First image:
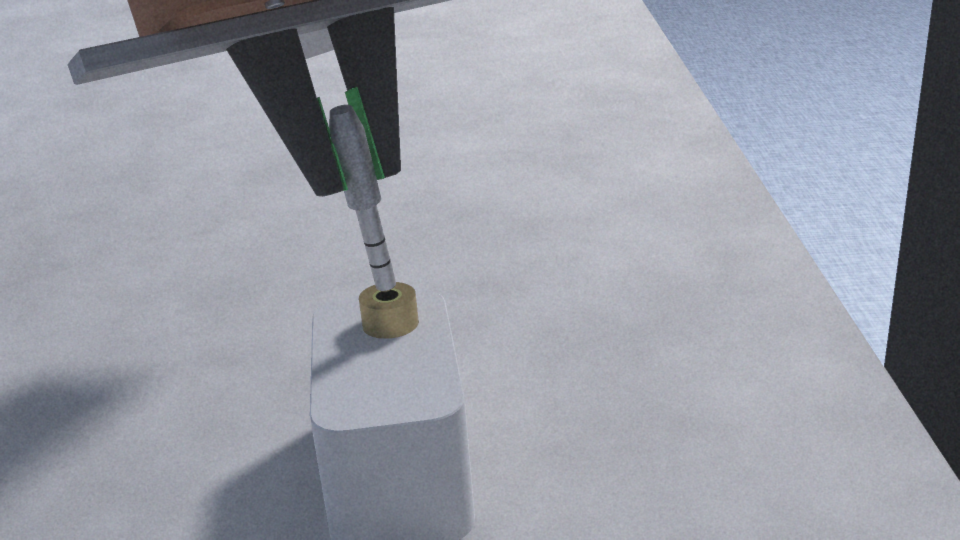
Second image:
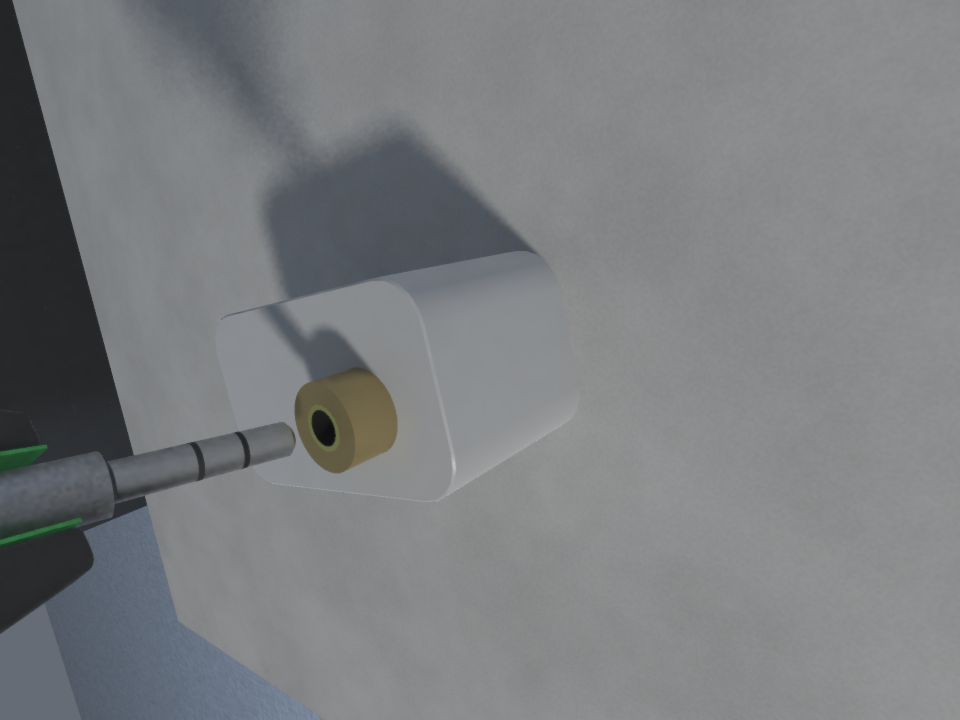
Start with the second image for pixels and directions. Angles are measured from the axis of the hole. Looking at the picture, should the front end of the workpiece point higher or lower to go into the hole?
higher
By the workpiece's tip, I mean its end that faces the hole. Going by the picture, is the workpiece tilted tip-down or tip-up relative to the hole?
tip-down
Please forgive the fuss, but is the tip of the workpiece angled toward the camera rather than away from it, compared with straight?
Yes
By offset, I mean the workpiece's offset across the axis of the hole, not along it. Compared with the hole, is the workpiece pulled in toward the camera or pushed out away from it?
Pushed out
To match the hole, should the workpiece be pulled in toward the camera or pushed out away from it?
Pulled in
